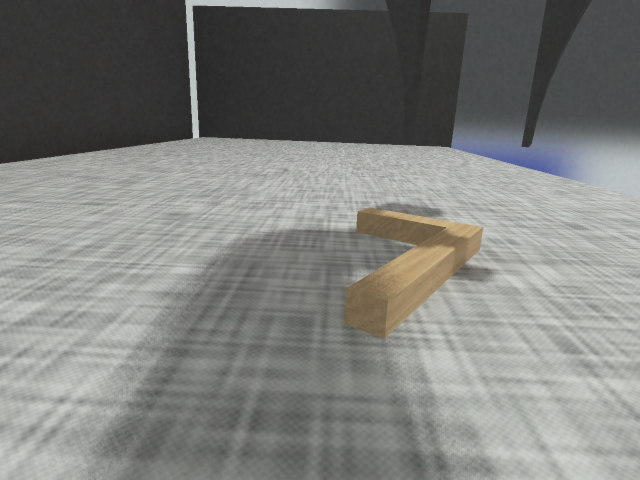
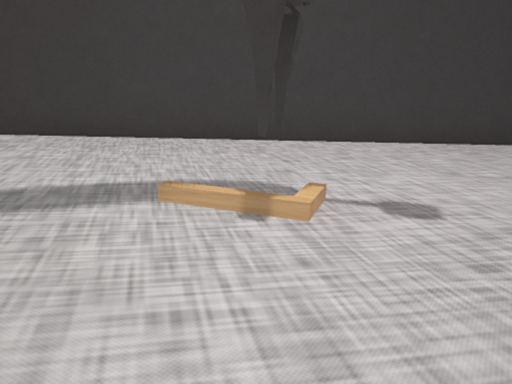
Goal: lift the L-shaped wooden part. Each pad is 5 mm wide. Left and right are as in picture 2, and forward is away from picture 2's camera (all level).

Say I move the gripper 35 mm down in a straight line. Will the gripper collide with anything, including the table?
No
